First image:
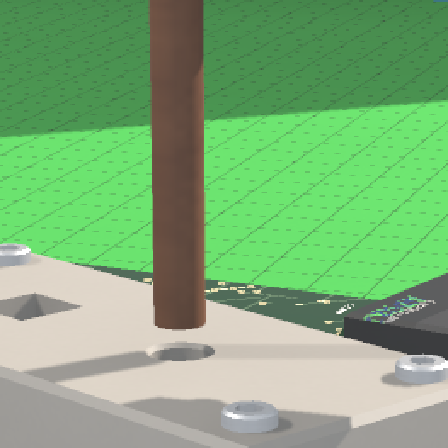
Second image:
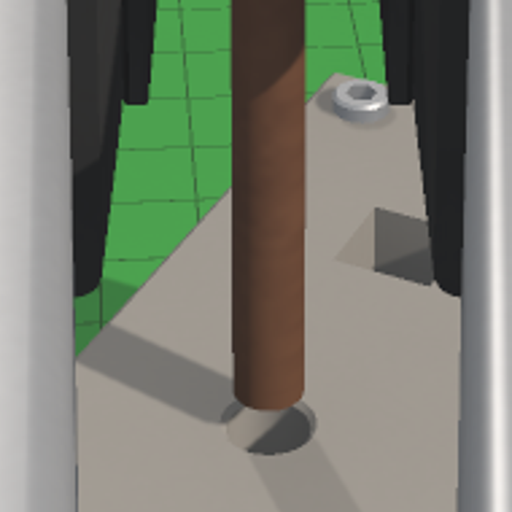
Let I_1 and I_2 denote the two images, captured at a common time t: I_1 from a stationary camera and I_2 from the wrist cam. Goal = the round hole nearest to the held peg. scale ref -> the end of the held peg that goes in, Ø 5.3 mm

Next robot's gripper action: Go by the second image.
It's lined up and straight, so guide it straight in.
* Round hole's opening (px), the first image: (180, 351)
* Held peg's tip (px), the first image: (179, 323)
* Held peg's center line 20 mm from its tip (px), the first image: (177, 128)
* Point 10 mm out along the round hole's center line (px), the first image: (178, 256)
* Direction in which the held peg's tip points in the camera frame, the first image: [0.01, 0.94, 0.33]
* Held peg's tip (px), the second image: (268, 388)
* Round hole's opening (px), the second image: (268, 423)
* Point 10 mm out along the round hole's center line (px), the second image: (268, 306)
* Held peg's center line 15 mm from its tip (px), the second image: (268, 210)
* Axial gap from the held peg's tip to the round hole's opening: 3.0 mm
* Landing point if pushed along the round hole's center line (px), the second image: (268, 423)
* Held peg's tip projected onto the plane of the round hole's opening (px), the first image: (180, 351)
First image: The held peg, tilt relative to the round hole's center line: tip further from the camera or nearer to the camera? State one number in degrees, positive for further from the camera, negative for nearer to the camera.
0
